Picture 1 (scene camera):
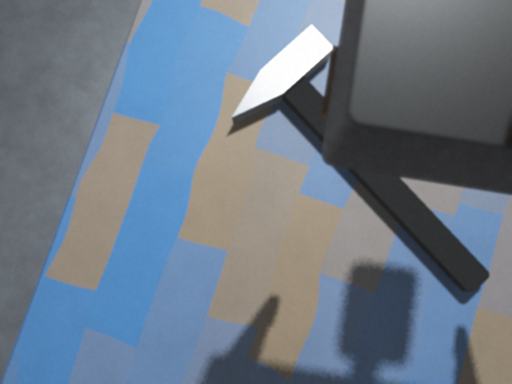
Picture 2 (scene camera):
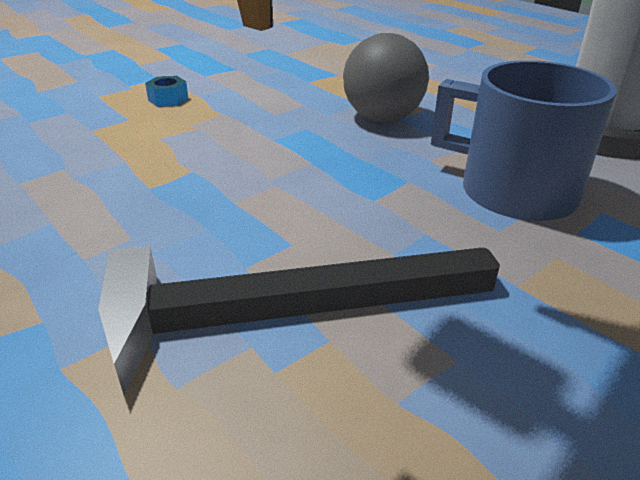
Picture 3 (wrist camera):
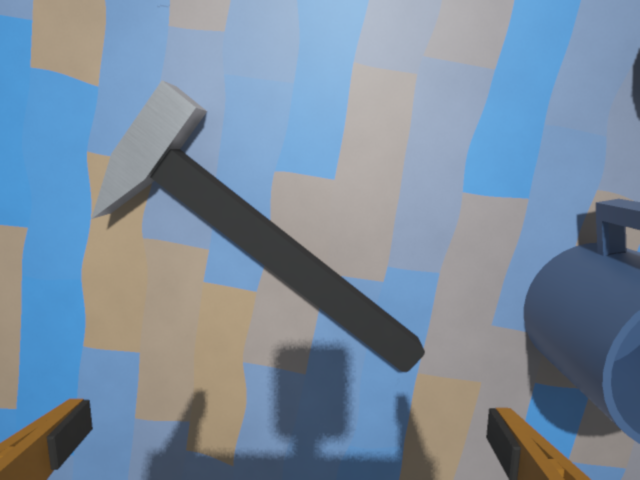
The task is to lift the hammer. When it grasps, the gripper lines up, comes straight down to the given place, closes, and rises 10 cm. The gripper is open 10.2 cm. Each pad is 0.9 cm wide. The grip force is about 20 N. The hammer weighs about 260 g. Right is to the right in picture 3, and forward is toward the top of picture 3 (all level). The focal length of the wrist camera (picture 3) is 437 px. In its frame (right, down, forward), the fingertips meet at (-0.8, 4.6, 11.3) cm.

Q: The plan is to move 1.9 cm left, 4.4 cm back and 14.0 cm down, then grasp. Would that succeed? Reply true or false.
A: false

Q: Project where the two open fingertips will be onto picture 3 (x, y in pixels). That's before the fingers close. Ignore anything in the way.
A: (193, 340) and (364, 343)

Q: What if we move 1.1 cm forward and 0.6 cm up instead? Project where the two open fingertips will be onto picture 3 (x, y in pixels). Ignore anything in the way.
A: (73, 387) and (499, 396)

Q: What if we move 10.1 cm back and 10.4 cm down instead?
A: (214, 468) and (403, 473)

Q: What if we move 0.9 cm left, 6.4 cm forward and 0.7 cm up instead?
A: (2, 164) and (476, 169)

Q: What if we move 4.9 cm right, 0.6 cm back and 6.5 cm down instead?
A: (297, 334) and (550, 338)
